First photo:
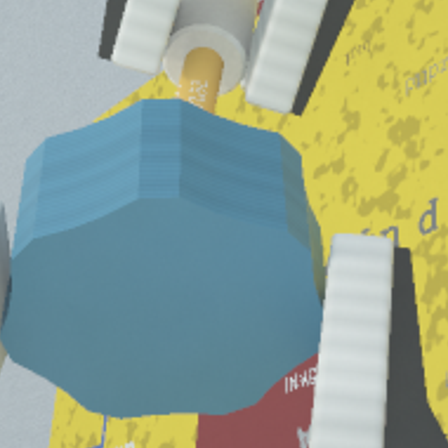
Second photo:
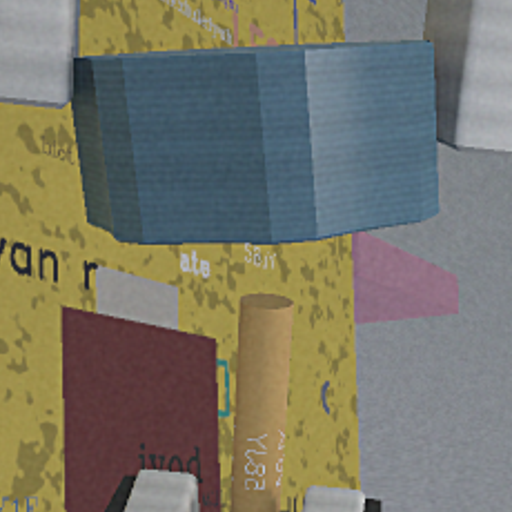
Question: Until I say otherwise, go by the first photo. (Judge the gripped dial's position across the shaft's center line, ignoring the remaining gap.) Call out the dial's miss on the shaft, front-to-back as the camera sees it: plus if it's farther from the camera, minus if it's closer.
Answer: -3.8 mm
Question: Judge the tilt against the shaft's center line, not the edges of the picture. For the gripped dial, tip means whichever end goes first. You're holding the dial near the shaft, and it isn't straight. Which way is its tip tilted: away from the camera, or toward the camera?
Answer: toward
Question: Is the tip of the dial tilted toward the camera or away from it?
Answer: toward
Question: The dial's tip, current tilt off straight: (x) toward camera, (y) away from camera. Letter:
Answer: x
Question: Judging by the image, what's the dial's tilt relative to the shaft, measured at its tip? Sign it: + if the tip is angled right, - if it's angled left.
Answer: -8.3°
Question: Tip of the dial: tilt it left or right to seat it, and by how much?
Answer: Right by 8.3°
